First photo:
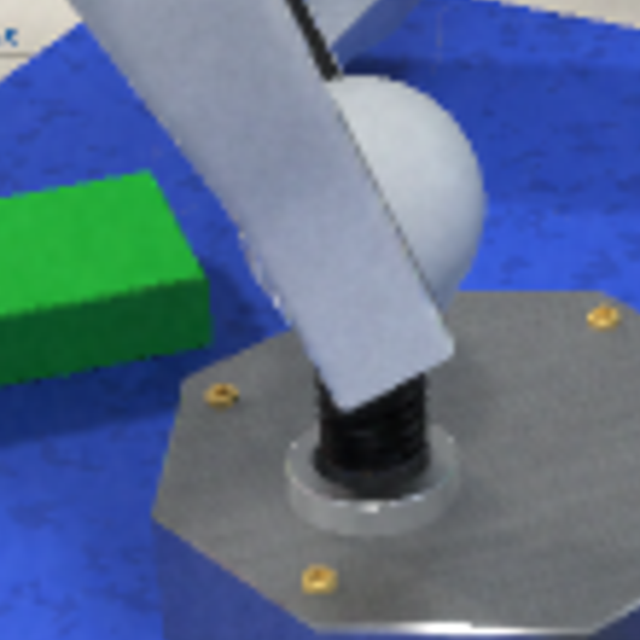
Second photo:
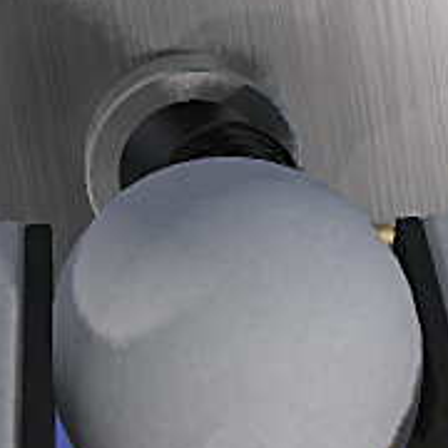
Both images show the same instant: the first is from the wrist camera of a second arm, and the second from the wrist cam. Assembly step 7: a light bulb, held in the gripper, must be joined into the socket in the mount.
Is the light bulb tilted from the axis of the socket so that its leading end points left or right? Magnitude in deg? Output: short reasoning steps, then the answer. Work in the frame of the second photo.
Leading end at (231, 184)
30 mm back along its center line: (232, 338)
If it were straight, that would be at (269, 334)
The difference has a component of 36.8 px left
At about 12.54 px/mm, that's 36.8 / 12.54 = 2.9 mm
Its rear end leans asin(2.9 / 30) = 6° that way, so its leading end points right
Answer: 6 degrees right
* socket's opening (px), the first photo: (372, 456)
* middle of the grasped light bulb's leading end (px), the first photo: (375, 453)
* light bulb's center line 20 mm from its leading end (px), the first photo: (366, 301)
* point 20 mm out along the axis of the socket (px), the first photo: (367, 314)
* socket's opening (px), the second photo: (195, 174)
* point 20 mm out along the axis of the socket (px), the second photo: (214, 264)
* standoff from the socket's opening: 2.6 mm
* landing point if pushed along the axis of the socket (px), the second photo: (228, 173)
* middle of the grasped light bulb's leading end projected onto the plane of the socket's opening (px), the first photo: (375, 470)

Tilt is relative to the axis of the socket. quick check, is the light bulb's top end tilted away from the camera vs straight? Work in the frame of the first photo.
yes

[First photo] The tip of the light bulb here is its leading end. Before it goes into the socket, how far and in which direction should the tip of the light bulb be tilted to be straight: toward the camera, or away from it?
5° away from the camera
